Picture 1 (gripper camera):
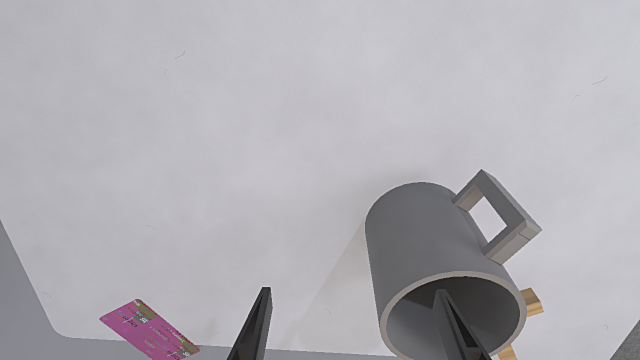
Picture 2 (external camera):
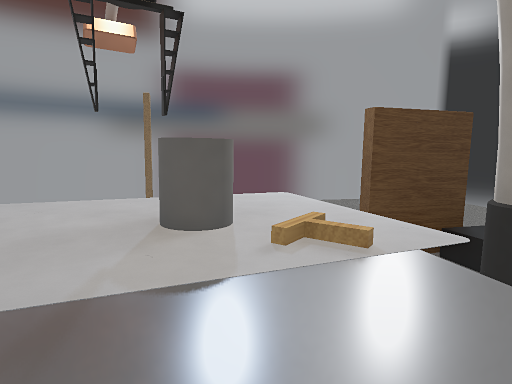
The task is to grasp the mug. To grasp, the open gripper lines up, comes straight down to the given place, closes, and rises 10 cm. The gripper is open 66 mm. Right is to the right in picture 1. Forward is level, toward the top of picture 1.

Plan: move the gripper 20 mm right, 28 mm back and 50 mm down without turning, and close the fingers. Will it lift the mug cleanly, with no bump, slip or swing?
Yes

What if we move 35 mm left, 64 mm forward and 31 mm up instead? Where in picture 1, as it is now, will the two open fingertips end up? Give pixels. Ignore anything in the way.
(87, 206) and (364, 208)

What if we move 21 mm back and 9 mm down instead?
(277, 313) and (421, 315)

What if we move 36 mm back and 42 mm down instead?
(287, 283) and (403, 285)

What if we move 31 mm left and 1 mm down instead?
(196, 294) and (356, 296)

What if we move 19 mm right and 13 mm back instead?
(317, 319) and (474, 322)

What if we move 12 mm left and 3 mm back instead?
(244, 303) and (404, 305)
